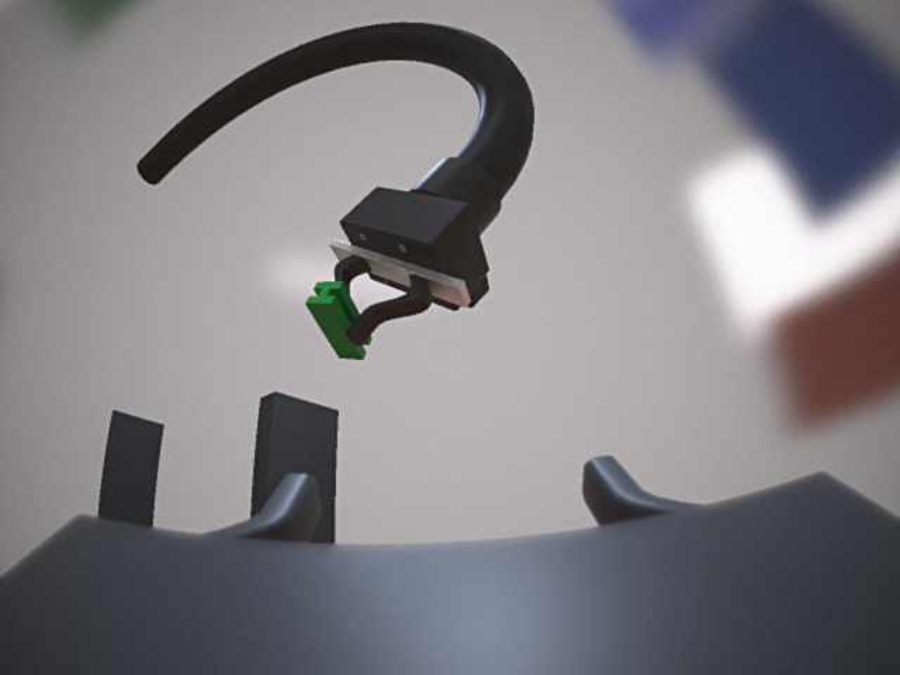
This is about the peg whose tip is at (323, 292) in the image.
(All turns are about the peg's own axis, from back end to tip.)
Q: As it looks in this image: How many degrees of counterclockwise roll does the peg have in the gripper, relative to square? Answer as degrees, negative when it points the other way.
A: 24
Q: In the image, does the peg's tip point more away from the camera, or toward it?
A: toward
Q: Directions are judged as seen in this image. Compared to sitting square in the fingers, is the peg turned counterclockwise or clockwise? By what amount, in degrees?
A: counterclockwise, 24 deg
